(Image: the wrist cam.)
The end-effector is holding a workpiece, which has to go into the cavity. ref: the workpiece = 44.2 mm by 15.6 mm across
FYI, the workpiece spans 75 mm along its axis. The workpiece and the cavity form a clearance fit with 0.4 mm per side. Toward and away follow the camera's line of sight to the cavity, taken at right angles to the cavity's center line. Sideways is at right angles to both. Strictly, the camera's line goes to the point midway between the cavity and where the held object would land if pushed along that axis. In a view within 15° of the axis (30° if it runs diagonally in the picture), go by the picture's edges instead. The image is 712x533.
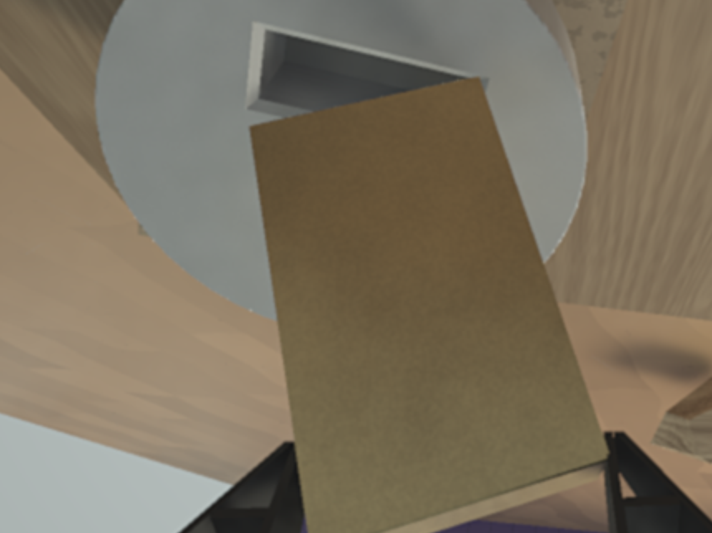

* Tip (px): [372, 122]
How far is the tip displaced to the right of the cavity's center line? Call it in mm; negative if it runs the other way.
+3
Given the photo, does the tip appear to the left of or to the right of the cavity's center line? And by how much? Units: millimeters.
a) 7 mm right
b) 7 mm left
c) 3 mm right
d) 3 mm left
c
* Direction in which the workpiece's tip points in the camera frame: [-0.29, -0.82, 0.50]
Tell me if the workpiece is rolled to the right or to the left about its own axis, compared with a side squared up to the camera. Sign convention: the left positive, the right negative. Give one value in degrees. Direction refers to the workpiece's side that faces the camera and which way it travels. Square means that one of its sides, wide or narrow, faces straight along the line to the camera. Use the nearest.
-0.4
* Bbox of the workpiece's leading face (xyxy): [248, 74, 480, 168]
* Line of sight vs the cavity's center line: 27.5°
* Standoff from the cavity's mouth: 12 mm
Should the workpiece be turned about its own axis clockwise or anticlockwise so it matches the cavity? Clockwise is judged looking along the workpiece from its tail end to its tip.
Clockwise
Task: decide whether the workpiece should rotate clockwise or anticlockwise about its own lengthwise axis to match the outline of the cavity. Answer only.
Clockwise
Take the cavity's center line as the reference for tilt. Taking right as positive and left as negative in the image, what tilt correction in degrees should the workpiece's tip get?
26.5°
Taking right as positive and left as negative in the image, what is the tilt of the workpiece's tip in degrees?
-26.5°
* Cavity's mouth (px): [366, 93]
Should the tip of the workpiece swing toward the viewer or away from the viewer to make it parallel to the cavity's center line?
Away
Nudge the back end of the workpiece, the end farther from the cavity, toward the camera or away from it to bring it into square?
Toward the camera
